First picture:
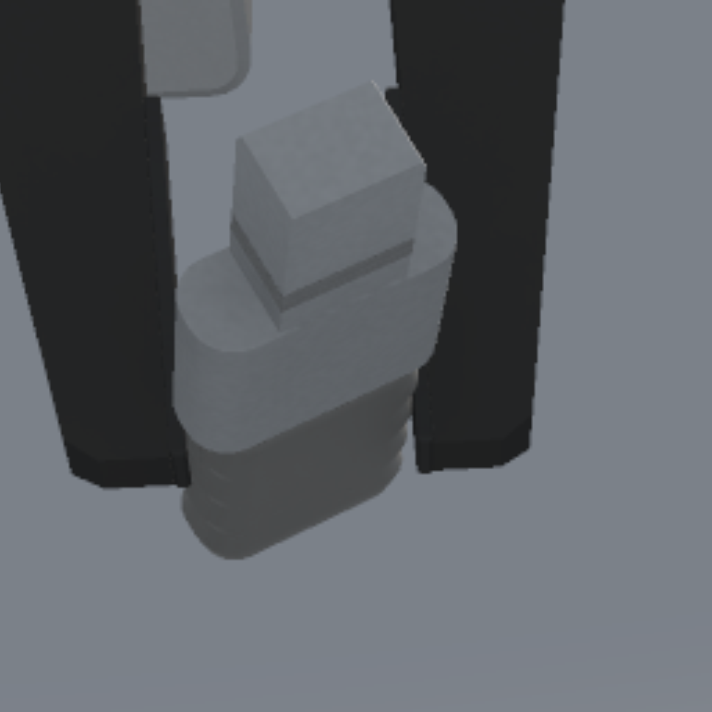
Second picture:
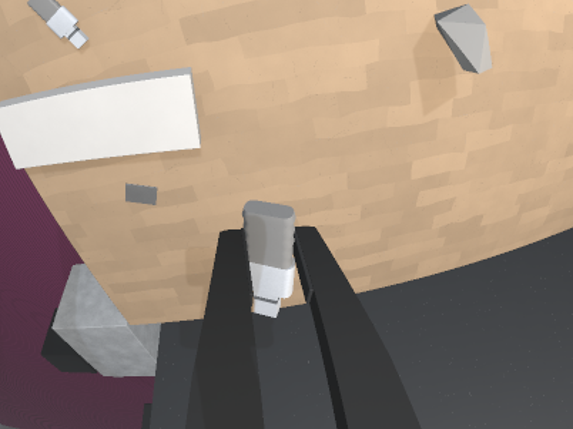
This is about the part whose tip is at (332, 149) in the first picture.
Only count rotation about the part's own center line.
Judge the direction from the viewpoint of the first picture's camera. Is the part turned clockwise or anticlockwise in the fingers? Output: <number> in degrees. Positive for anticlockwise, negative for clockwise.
25
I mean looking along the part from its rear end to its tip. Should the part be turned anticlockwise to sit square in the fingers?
yes
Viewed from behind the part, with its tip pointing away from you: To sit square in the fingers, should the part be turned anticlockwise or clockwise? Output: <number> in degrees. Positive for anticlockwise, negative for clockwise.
25
